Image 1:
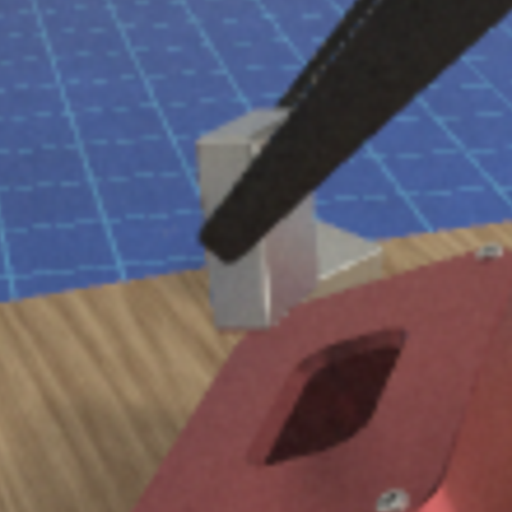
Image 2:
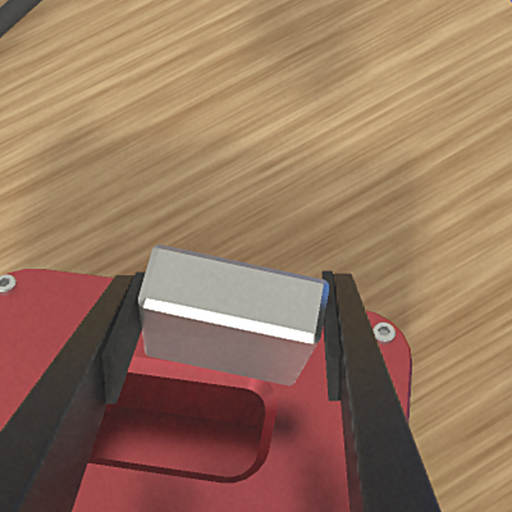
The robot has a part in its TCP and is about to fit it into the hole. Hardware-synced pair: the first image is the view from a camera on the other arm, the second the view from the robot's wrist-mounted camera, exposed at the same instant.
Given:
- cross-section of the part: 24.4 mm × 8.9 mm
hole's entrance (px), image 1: (328, 393)
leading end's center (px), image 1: (268, 309)
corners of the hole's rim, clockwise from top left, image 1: (308, 356), (400, 328), (351, 436), (250, 464)
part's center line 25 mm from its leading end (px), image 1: (254, 142)
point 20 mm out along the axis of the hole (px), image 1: (269, 273)
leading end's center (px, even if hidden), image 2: (224, 345)
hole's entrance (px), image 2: (168, 414)
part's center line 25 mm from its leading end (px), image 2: (234, 297)
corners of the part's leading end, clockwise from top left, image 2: (161, 309), (296, 338), (289, 381), (150, 351)
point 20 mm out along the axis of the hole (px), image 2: (154, 345)
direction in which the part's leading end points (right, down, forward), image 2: [-0.14, 0.48, 0.86]
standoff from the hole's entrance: 1.2 cm
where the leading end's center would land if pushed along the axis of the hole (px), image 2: (228, 384)
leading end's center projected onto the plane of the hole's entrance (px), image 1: (301, 376)

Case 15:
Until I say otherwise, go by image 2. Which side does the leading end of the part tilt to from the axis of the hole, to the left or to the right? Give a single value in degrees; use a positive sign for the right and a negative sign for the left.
-3.1

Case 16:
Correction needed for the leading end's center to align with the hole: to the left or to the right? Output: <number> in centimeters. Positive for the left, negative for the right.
1.1

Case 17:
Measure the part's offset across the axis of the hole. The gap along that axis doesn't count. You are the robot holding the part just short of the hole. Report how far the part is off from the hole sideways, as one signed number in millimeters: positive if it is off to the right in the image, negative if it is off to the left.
+11 mm

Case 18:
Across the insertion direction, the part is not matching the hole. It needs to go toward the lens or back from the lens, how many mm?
Toward the lens, 3 mm.

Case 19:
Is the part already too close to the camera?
No

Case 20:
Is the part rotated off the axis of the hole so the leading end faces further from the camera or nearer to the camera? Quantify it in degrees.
further, 20.5°

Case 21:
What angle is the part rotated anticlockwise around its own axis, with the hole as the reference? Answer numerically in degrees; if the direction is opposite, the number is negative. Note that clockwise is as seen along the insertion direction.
-0.1

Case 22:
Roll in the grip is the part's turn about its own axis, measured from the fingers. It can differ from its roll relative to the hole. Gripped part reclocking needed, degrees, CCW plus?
+10.7°
